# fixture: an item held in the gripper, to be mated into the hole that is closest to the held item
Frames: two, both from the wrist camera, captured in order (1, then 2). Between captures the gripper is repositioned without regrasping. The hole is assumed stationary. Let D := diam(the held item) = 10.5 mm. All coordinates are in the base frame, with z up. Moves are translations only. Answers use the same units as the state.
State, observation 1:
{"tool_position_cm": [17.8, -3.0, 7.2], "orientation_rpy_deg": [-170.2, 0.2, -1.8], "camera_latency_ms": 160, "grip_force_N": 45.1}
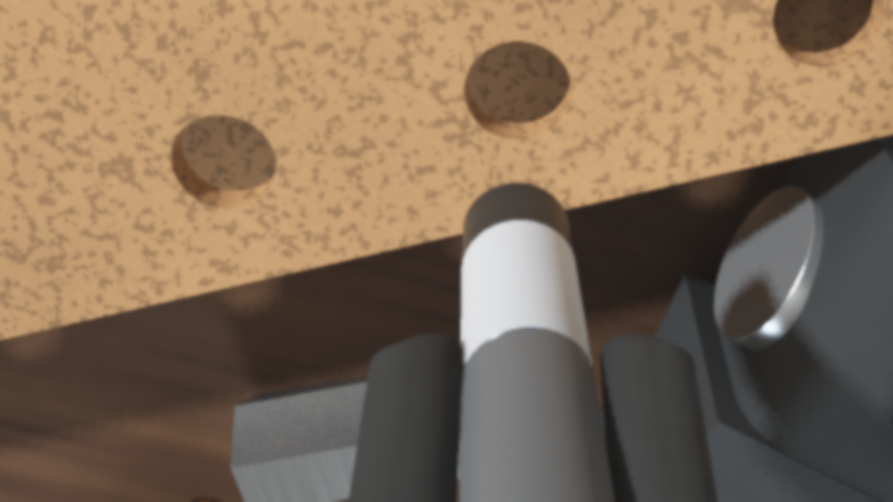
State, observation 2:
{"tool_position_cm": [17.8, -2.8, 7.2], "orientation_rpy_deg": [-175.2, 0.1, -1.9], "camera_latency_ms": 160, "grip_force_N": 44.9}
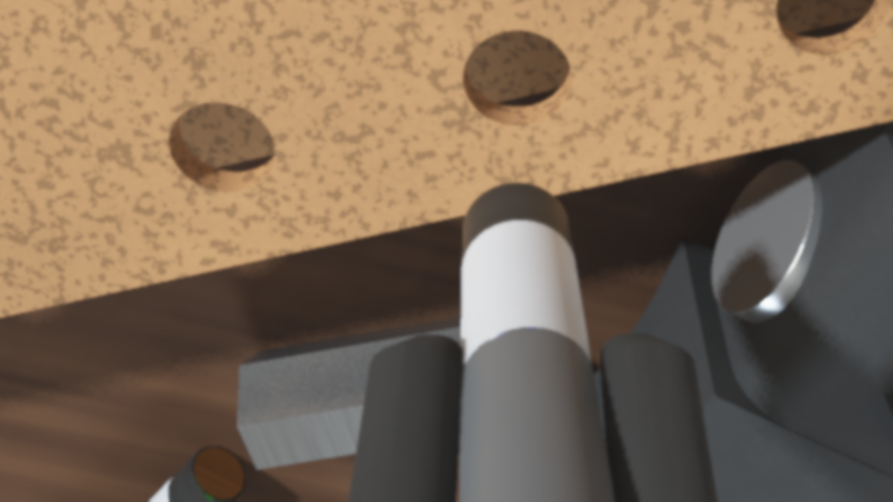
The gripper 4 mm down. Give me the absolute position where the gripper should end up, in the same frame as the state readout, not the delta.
[17.8, -2.8, 6.8]
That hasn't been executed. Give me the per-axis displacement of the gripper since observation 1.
[0.0, 0.2, 0.0]
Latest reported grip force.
44.9 N
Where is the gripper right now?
[17.8, -2.8, 7.2]
